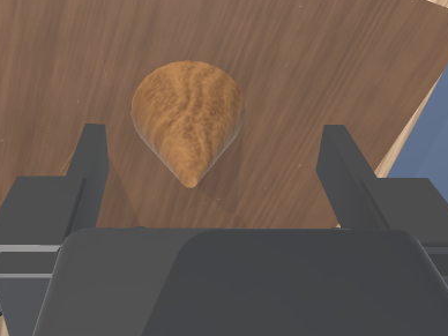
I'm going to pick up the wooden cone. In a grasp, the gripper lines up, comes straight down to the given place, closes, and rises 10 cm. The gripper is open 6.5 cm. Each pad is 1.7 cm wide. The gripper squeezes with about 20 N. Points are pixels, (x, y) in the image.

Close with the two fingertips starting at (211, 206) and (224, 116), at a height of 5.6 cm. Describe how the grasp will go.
It slips out as the fingers close.
